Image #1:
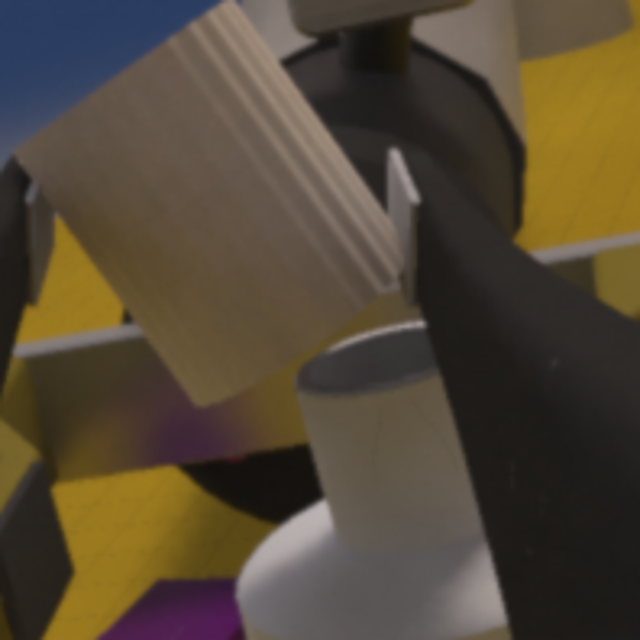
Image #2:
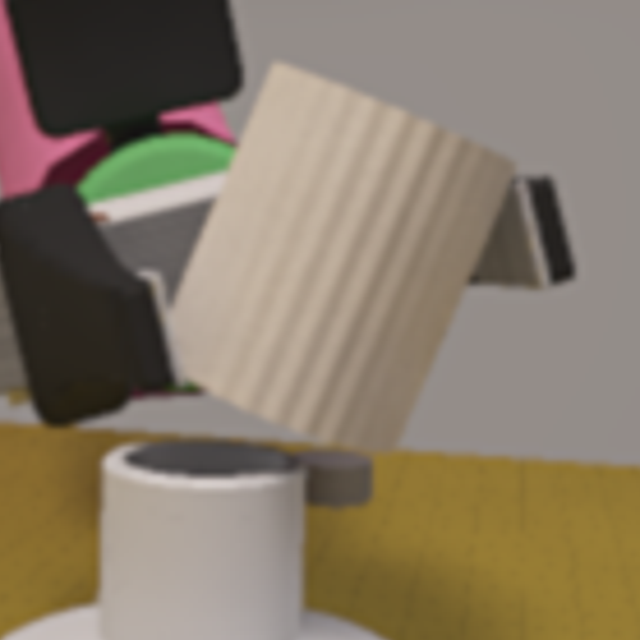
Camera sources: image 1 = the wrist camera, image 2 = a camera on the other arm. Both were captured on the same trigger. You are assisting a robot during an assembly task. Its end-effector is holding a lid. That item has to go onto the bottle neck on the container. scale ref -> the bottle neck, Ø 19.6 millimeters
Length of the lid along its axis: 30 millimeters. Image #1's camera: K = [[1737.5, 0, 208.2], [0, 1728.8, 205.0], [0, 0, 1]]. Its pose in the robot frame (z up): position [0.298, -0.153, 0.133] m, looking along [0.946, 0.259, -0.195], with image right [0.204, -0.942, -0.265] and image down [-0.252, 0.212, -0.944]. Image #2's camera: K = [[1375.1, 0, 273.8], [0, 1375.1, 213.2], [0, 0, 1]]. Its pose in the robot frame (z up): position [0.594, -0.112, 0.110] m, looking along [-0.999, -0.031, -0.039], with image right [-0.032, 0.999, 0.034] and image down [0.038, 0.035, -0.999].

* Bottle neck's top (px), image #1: (387, 355)
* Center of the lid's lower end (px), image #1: (302, 327)
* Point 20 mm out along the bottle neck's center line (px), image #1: (337, 166)
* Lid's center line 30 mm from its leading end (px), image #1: (124, 78)
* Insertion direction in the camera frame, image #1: [0.27, 0.94, 0.19]
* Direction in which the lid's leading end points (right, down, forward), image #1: [0.58, 0.81, 0.07]
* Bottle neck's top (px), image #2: (205, 459)
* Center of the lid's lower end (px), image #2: (276, 394)
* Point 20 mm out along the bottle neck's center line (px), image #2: (211, 254)
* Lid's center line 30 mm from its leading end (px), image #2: (394, 117)
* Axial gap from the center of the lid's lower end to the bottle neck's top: 5.9 mm
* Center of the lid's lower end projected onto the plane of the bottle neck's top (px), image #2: (274, 452)
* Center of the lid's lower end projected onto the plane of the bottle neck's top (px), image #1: (317, 382)
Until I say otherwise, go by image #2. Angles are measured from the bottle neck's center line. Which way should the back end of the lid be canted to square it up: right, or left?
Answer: It should be canted left.
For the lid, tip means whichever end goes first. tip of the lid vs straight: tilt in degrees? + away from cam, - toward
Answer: +2°
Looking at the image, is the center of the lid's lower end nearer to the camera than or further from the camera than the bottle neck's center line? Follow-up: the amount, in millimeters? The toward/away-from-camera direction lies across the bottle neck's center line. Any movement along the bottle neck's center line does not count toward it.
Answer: Further, 3.9 mm
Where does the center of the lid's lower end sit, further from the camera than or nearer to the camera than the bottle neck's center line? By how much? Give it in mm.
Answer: Further, 3.9 mm
